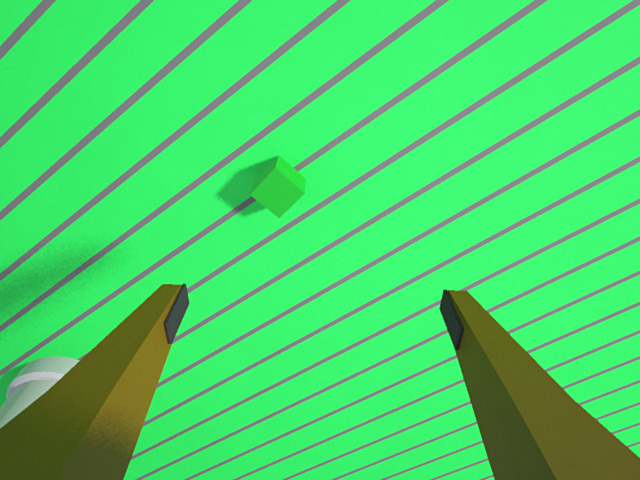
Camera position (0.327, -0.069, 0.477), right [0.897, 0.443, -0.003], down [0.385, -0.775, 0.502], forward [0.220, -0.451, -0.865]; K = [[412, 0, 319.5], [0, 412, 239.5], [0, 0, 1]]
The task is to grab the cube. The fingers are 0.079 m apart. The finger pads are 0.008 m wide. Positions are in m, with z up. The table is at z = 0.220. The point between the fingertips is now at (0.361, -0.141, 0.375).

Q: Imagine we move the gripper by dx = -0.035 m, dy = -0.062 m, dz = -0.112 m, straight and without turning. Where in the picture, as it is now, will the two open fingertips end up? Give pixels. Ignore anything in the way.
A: (152, 231) and (285, 234)

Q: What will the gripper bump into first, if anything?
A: Nothing
